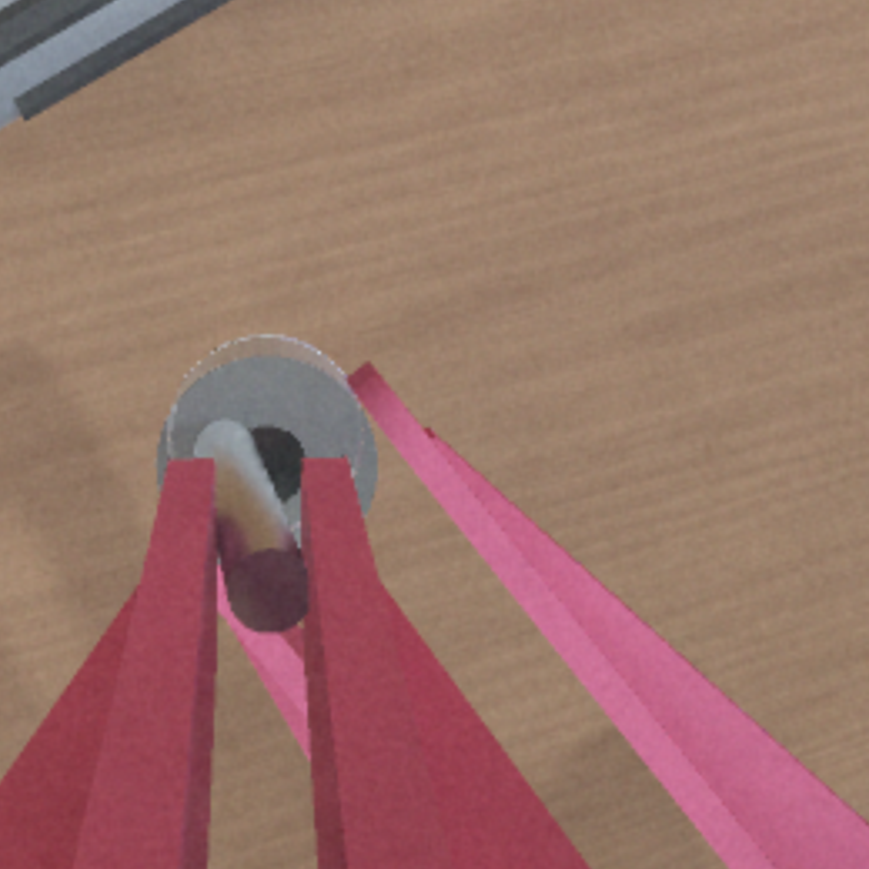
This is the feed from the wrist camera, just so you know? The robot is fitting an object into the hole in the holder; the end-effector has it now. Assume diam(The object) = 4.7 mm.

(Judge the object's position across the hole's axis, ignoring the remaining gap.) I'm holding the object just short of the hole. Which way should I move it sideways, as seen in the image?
Right.
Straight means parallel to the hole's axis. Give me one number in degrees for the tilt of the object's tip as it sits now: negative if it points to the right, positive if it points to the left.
+3.9°
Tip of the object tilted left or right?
Left
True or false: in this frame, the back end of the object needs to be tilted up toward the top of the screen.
True
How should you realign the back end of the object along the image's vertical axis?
Tilt it up
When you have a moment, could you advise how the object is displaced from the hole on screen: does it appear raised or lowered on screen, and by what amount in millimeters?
Raised, 1.5 mm
